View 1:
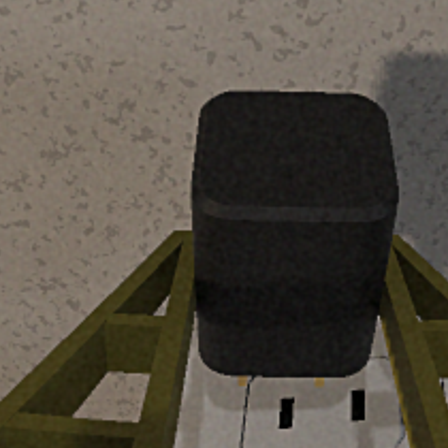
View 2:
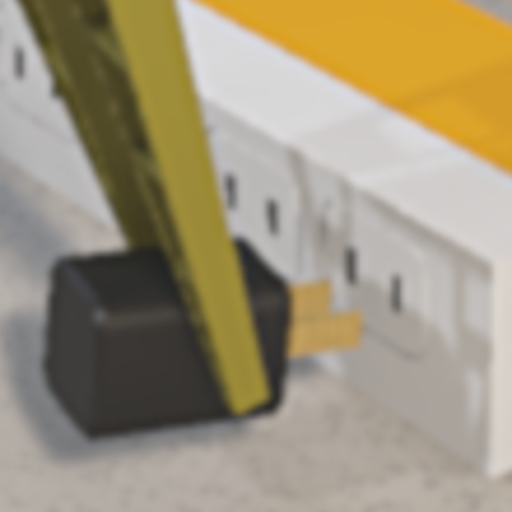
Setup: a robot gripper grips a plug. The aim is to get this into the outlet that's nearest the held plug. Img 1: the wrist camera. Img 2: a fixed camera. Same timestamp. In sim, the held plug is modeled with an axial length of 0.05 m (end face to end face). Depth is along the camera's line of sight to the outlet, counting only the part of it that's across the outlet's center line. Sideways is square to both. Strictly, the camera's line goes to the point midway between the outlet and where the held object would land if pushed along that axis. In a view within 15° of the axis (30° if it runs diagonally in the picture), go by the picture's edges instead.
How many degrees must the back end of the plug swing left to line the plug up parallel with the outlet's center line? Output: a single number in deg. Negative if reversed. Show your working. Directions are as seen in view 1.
Tip at [280, 372]
50 mm back along its center line: [294, 147]
If it were straight, that would be at [200, 123]
The difference has a component of 81.8 px right
At about 7.57 px/mm, that's 81.8 / 7.57 = 10.8 mm
Its back end leans asin(10.8 / 50) = 12° that way, so its tip points left
Answer: +12
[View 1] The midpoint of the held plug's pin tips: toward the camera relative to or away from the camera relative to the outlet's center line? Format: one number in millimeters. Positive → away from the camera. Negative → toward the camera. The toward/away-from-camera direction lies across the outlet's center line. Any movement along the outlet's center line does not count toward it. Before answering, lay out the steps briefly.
View 1: tip at [280, 372], outlet at [322, 409]
View 2: tip at [346, 313], outlet at [373, 279]
Let g be the gap along the axis, d the offset away from view 1's camera, and s the offset to the right in view 1
s ≈ -4.9 mm
In view 1 it looks 8.0 mm out along the axis: 0.66 g + 0.75 d + 0.02 s = 8.0
In view 2 it looks 3.4 mm across the axis (down is positive): 0.92 d - 0.38 s = 3.4
Solving: g = 10.4 mm, d = 1.7 mm
Answer: +1.7
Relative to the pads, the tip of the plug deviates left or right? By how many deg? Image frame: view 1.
0°
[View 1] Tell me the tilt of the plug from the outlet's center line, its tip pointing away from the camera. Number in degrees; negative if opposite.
+11
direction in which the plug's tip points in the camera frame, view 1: [-0.01, 0.82, 0.57]
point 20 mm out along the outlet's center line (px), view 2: [284, 318]
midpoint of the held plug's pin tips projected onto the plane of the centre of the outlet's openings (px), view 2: [392, 292]
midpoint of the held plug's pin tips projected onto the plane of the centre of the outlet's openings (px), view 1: [293, 410]
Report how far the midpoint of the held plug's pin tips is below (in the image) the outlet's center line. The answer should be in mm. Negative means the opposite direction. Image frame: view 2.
+3.4
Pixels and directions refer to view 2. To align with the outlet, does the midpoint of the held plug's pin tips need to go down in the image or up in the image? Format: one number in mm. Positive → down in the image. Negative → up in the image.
-3.4
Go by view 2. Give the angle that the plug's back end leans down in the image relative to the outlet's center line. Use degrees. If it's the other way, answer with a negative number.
-15
